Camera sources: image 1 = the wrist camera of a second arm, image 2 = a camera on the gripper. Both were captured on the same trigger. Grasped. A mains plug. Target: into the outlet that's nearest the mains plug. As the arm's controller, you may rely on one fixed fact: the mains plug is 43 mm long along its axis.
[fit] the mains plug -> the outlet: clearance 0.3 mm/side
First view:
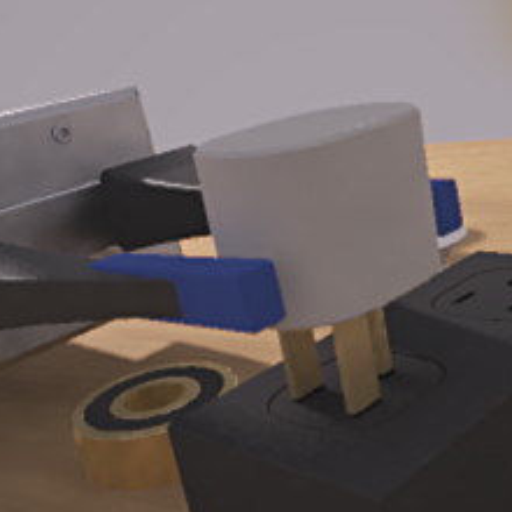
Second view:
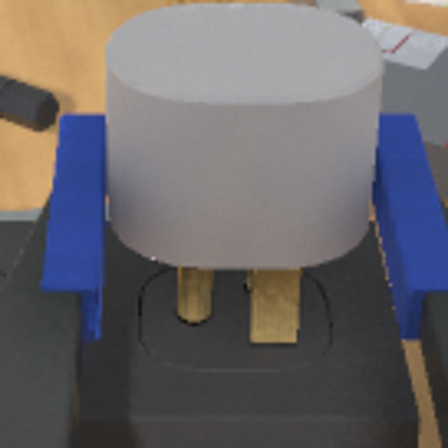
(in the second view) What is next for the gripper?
It's lined up and straight, so slide it straight in.
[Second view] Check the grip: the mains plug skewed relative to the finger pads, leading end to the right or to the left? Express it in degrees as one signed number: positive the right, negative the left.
0
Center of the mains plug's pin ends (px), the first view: (356, 385)
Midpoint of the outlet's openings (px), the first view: (357, 387)
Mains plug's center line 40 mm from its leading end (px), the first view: (312, 147)
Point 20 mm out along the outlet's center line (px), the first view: (336, 274)
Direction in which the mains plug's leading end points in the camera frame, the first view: [0.16, 0.93, 0.34]
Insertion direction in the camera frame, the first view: [0.16, 0.93, 0.34]
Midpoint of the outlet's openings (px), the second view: (234, 314)
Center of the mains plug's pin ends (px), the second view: (235, 313)
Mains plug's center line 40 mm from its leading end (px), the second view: (243, 70)
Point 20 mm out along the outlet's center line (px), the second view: (238, 199)
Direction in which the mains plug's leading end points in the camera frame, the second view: [0.00, 0.86, 0.50]
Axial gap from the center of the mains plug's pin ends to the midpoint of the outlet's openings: 0.3 mm
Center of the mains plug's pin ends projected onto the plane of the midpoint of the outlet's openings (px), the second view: (235, 315)
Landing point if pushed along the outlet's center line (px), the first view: (356, 387)
